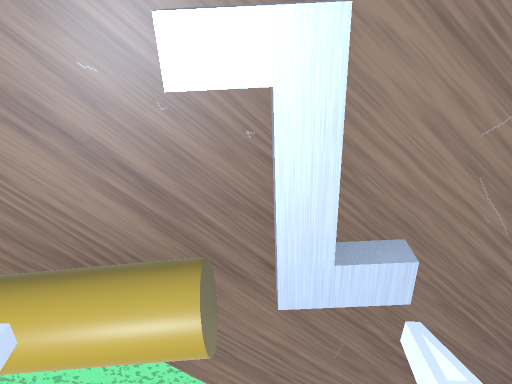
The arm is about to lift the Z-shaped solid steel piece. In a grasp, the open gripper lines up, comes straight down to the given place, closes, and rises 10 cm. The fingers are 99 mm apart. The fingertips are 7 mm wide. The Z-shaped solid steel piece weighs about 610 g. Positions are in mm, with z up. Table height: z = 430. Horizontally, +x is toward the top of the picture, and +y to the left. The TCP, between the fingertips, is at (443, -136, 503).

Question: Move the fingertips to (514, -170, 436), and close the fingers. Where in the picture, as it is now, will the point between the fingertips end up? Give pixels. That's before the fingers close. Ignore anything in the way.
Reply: (323, 12)

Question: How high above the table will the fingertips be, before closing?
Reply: 6 mm

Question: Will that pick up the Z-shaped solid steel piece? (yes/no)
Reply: no

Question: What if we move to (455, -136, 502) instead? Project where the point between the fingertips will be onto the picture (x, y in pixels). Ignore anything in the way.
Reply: (210, 292)

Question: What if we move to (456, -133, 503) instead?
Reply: (194, 293)

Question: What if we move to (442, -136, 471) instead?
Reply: (219, 257)

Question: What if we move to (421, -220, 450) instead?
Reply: (430, 262)

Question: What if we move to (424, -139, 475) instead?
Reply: (229, 304)
